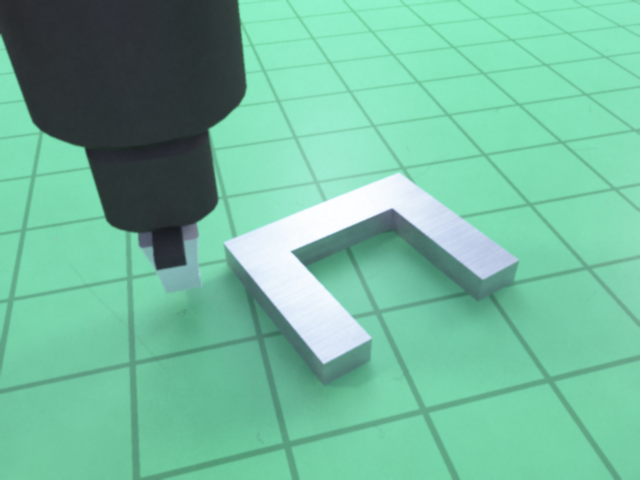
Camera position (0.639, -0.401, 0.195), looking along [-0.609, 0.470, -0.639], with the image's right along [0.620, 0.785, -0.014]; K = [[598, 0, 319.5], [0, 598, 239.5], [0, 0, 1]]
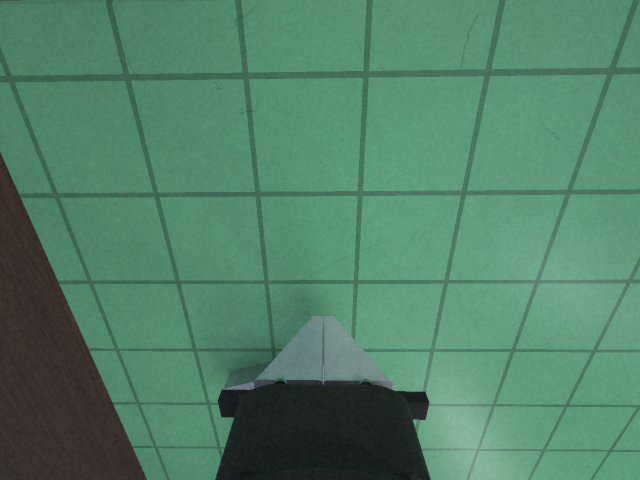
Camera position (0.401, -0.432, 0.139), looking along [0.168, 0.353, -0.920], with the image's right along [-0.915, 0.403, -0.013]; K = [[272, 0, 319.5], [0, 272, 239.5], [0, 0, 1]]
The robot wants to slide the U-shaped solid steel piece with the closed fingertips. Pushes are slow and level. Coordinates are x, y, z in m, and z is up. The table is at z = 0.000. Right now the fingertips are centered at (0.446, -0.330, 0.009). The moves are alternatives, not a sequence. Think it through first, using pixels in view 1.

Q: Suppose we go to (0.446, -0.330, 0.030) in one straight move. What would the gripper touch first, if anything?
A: Path of the gripper's tip: (183, 281) to (175, 245)
Height above the table: 0.009 m to 0.030 m
Nothing is in the way.
Answer: Nothing

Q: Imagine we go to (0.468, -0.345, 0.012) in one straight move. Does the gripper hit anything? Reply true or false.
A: Path of the gripper's tip: (183, 281) to (175, 321)
Height above the table: 0.009 m to 0.012 m
Nothing is in the way.
Answer: false

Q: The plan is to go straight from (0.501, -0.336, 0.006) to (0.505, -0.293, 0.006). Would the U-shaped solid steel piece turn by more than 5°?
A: Center of mass: (357, 252)
Path: (238, 370) to (330, 324)
Looking along the push, its line passes 0.030 m right of the center of mass.
Pushing on the right turns it counterclockwise.
Answer: Yes.

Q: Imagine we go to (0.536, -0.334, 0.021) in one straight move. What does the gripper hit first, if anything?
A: Path of the gripper's tip: (183, 281) to (293, 402)
Height above the table: 0.009 m to 0.021 m
Nothing is in the way.
Answer: Nothing

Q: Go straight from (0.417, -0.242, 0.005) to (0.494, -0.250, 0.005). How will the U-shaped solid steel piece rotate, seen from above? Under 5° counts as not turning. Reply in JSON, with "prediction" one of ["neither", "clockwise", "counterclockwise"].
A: Center of mass: (357, 252)
Path: (300, 188) to (387, 267)
Looking along the push, its line passes 0.007 m left of the center of mass.
Pushing on the left turns it clockwise.
Answer: {"prediction": "clockwise"}
